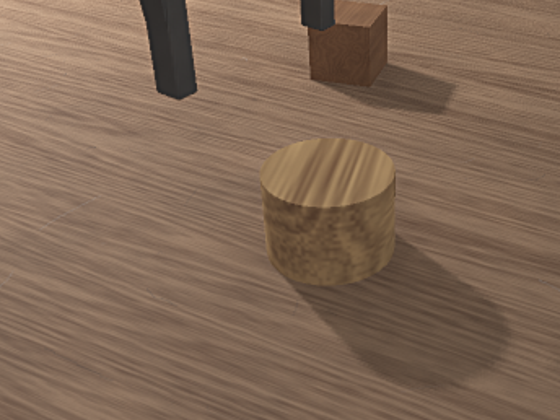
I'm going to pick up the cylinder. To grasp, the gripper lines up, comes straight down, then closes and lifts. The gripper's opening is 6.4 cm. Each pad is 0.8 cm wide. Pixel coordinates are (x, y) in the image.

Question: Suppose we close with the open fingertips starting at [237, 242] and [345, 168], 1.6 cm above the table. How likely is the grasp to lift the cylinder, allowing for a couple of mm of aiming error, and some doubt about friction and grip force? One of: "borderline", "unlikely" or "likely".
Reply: borderline
